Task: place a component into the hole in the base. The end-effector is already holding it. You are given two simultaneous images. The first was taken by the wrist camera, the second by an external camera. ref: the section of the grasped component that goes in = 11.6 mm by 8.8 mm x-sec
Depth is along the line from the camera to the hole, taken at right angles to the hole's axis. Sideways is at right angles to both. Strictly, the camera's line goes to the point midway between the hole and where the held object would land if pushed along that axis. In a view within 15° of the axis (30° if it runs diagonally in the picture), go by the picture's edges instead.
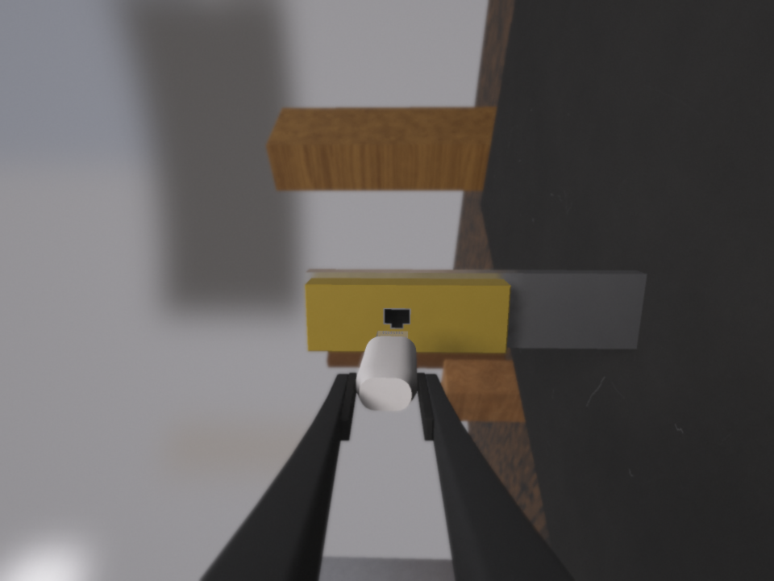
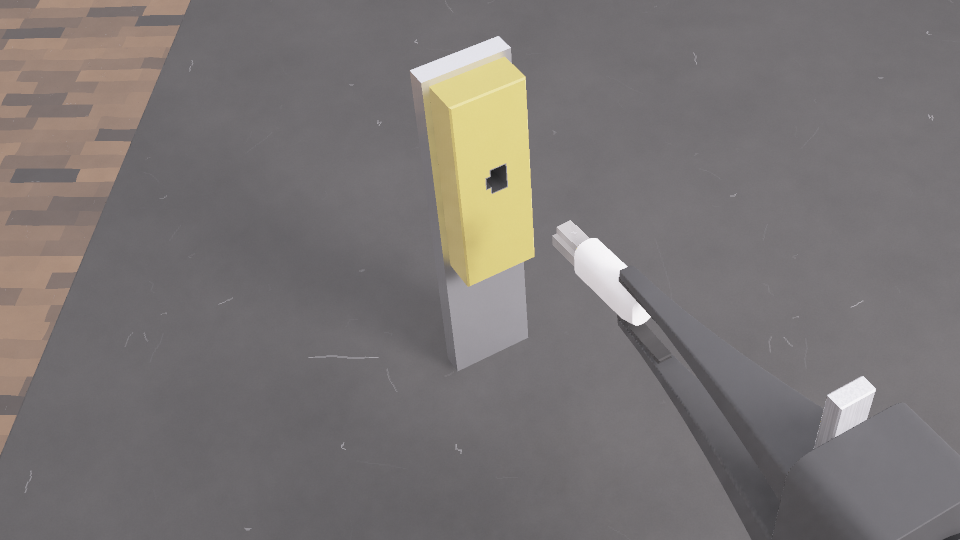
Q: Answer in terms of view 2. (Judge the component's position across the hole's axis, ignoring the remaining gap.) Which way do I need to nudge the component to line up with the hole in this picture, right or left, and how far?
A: Left, 3.9 mm
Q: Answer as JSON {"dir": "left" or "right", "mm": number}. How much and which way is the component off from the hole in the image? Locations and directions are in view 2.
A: {"dir": "right", "mm": 3.9}
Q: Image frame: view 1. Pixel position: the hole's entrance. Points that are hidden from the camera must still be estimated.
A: [397, 316]
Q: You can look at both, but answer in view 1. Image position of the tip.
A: [392, 339]
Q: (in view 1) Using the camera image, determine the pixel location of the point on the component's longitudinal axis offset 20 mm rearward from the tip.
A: [390, 357]
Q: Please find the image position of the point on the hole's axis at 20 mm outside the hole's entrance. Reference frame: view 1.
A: [396, 329]
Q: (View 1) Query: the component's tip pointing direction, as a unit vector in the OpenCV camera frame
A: [0.05, -0.19, 0.98]
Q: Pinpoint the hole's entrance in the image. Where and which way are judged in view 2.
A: [498, 178]
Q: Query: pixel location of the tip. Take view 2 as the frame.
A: [563, 234]
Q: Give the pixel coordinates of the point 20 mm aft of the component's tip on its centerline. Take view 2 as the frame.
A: [594, 263]
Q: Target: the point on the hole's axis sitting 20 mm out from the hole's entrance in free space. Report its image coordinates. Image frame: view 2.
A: [524, 206]
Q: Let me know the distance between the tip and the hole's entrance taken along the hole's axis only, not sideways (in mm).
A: 43.2
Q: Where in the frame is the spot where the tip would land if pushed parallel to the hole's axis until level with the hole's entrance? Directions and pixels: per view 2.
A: [506, 172]
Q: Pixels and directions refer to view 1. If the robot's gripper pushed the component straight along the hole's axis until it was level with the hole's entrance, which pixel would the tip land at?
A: [394, 308]
